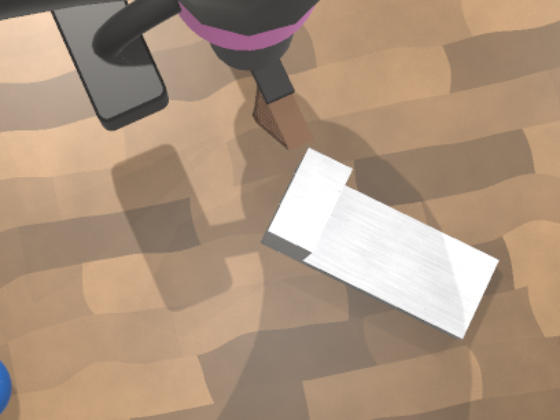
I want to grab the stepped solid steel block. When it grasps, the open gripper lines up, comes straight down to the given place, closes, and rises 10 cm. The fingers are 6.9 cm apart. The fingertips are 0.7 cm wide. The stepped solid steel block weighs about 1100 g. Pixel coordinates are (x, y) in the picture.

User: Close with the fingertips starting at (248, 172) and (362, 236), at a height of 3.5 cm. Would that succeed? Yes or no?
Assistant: Yes
